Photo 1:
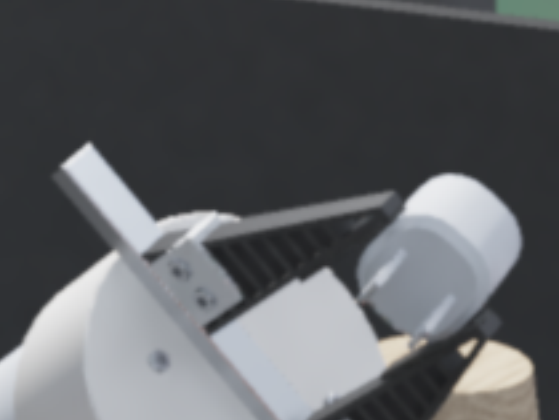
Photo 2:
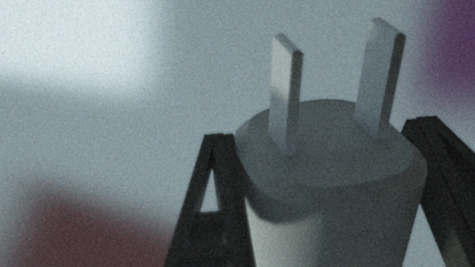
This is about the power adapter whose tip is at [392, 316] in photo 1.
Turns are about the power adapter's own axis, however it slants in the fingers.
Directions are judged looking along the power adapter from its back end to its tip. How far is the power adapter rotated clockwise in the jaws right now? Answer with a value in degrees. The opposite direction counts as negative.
9
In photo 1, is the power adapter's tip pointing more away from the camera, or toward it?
toward
